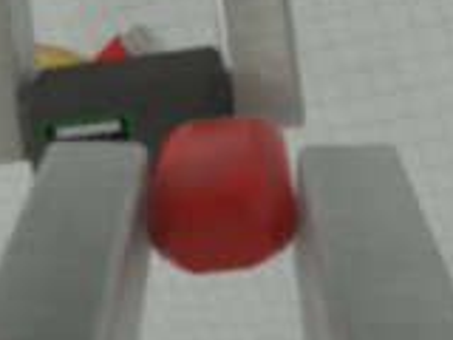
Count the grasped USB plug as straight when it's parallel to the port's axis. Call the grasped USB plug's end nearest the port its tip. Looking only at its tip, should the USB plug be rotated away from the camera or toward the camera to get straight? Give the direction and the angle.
Toward the camera, 6°

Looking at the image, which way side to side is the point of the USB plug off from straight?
Right

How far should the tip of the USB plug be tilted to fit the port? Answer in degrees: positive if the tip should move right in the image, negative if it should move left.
-2°

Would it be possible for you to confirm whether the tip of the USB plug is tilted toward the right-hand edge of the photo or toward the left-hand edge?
It is tilted toward the right-hand edge.

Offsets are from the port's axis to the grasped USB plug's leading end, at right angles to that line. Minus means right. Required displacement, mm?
20.0 mm

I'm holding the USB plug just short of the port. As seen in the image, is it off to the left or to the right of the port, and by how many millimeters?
To the right, 20.0 mm

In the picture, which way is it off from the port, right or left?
right

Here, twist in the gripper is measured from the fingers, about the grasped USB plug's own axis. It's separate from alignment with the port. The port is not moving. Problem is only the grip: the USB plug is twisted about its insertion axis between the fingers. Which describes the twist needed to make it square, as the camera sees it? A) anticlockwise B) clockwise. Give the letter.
B

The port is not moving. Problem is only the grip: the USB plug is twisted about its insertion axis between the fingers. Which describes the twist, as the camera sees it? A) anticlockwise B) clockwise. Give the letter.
A

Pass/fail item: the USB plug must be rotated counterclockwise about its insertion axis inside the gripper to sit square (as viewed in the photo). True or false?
False

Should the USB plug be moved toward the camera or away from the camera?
away from the camera

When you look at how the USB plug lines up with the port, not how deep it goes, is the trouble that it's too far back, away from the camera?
No
